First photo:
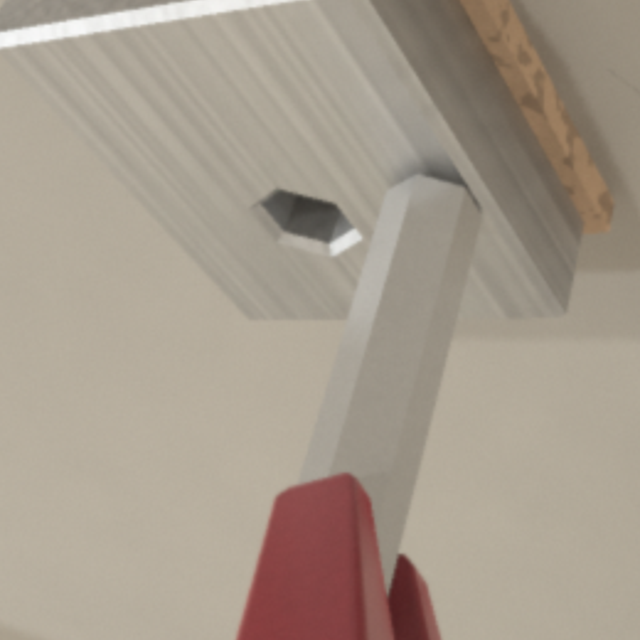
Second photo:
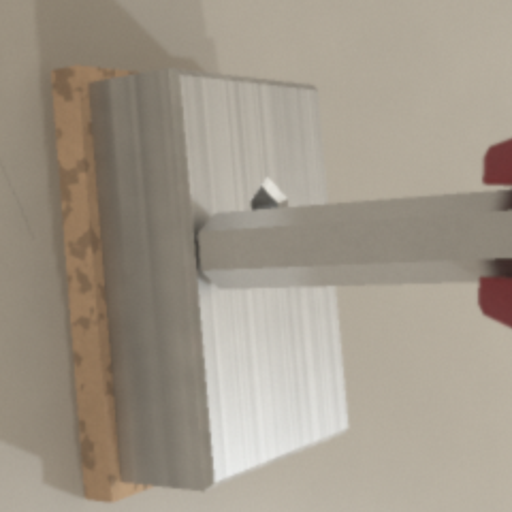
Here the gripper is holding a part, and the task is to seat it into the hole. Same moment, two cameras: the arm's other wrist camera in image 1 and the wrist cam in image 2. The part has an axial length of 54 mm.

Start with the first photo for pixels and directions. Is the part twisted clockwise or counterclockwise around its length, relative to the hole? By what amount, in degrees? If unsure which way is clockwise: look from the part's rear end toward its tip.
3° clockwise

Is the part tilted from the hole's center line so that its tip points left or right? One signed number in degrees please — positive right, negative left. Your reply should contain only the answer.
0

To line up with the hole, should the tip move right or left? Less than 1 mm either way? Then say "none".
left

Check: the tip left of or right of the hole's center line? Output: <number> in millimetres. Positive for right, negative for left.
11.6

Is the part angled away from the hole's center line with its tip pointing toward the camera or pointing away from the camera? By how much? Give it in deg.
0°

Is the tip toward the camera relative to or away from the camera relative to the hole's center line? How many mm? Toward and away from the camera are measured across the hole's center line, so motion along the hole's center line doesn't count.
12.1 mm toward

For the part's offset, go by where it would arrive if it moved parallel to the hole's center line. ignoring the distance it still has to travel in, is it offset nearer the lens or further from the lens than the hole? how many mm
nearer the lens, 12.1 mm

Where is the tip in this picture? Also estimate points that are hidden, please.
x=435, y=199

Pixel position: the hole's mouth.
x=305, y=223

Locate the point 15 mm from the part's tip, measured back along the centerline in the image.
x=397, y=335

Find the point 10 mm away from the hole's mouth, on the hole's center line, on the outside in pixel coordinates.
x=276, y=306

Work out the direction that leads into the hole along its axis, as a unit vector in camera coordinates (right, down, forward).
[0.26, -0.79, 0.56]

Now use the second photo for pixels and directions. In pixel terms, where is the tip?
x=213, y=251

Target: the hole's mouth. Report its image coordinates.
x=271, y=222

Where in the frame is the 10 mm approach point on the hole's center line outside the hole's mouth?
x=344, y=217

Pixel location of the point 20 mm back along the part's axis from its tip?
x=375, y=242

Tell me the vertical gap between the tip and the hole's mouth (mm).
0.1

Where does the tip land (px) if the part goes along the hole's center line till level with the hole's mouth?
x=212, y=251

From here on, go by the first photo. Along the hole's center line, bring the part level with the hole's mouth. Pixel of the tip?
x=436, y=198
